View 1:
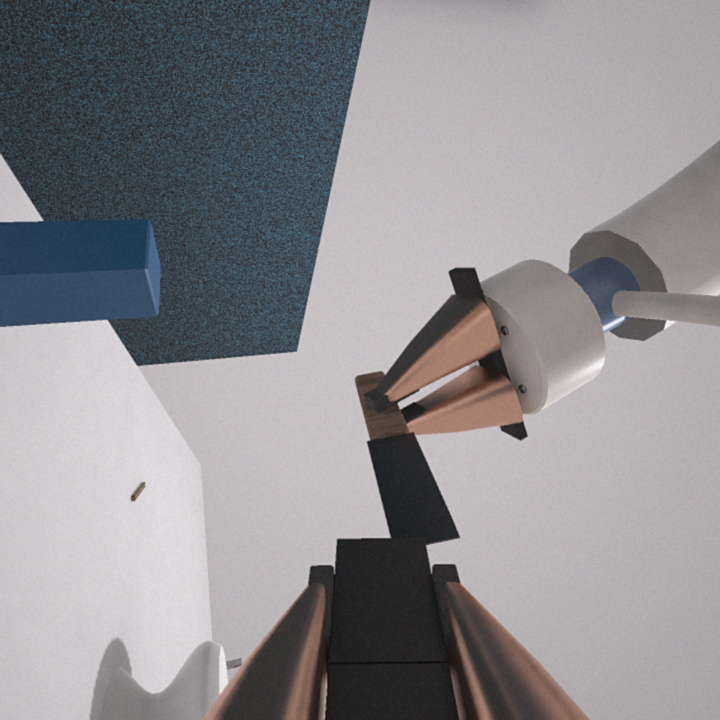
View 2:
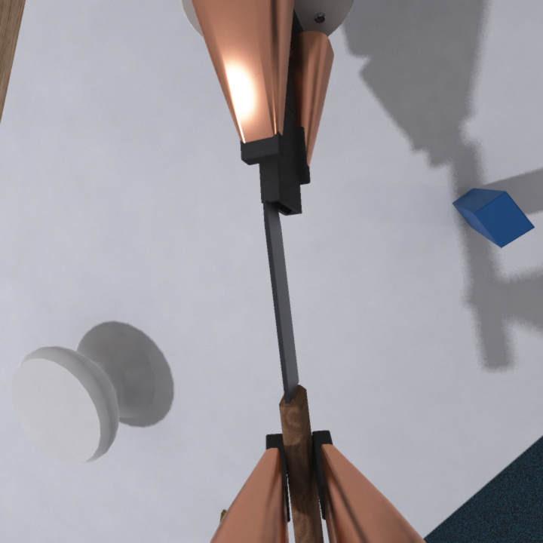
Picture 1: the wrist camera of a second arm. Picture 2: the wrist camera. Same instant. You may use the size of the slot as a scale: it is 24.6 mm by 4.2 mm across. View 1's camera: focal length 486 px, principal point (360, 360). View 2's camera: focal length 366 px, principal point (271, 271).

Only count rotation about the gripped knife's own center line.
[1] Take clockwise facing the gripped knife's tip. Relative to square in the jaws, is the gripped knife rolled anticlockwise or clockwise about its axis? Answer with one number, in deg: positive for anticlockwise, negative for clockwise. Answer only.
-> -12
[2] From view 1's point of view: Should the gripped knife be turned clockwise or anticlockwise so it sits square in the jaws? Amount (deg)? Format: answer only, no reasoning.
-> Anticlockwise, 12°
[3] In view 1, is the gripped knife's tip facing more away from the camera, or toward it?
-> Toward
